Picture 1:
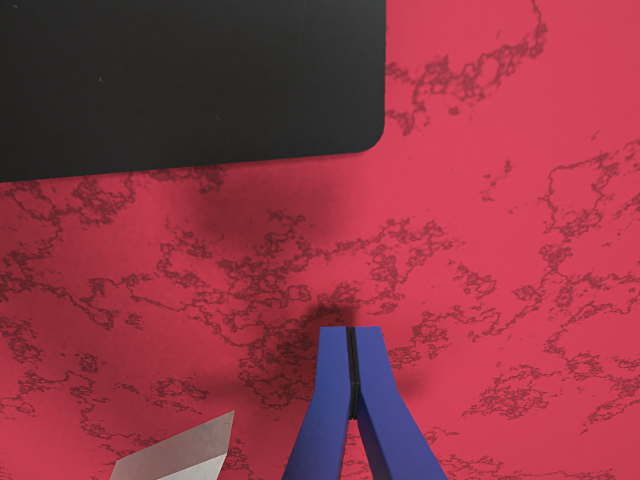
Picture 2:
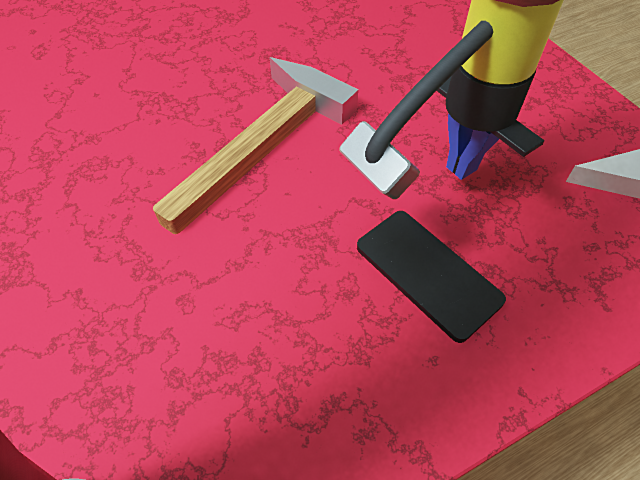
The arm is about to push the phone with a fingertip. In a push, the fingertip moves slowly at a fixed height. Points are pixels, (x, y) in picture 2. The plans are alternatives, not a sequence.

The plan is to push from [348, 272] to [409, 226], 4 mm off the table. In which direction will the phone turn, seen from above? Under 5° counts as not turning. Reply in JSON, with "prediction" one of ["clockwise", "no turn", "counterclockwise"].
{"prediction": "clockwise"}

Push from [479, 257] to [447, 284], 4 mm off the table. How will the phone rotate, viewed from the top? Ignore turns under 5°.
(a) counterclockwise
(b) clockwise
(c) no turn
b

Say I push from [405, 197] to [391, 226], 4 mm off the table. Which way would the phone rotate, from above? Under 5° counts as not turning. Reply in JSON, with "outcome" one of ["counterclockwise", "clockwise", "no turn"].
{"outcome": "counterclockwise"}

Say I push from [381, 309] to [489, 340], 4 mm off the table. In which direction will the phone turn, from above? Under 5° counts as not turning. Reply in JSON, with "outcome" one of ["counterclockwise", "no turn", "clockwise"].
{"outcome": "counterclockwise"}

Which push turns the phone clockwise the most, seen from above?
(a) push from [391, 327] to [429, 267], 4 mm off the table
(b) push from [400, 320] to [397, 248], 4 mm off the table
(b)
